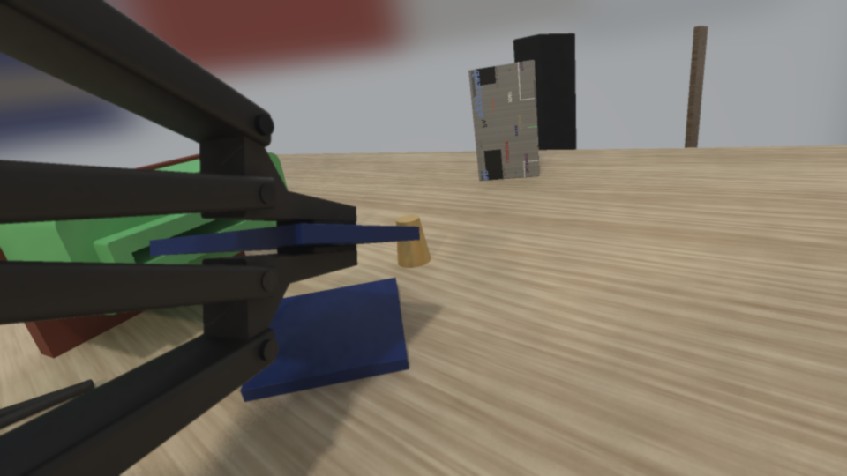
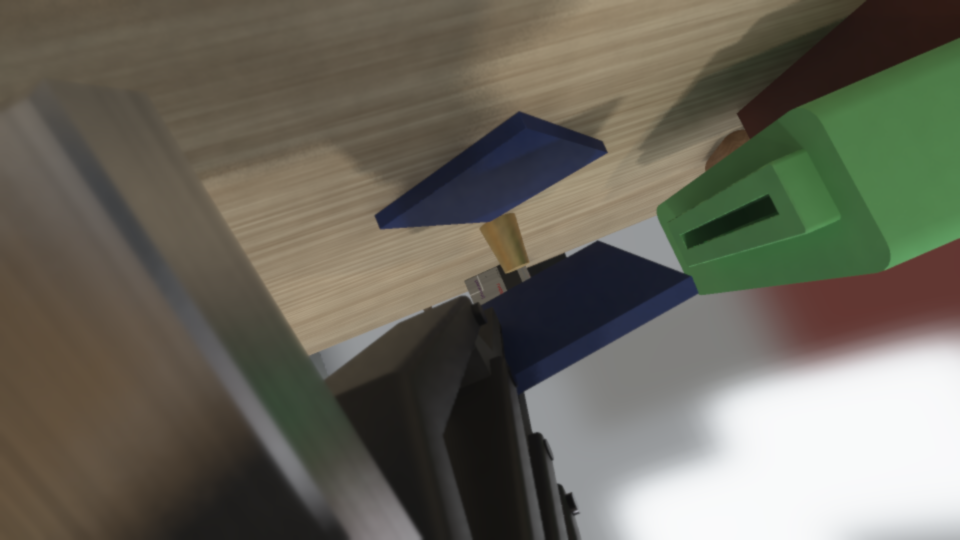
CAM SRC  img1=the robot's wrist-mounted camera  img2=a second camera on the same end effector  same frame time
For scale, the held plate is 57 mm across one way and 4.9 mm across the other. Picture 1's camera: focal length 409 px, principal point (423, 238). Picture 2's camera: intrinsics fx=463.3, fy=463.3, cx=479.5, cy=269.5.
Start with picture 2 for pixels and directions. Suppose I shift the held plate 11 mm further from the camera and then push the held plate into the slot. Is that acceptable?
No. Swing the held plate's rear end 6° toward the top of the picture, pivoting on its leading end. Twist it 21° anticlockwise, as seen from its rear end. Then make that move, and slide it straight in.
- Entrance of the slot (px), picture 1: (201, 232)
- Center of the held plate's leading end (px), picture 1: (230, 245)
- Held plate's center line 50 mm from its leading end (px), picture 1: (330, 237)
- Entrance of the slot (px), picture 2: (719, 226)
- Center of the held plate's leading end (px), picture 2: (638, 261)
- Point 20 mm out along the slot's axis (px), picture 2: (662, 251)
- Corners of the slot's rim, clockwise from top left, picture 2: (680, 235), (767, 193), (778, 214), (687, 249)
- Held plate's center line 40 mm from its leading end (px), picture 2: (520, 327)
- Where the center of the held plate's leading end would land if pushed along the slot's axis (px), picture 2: (737, 218)
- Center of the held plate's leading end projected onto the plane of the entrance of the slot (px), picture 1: (178, 242)
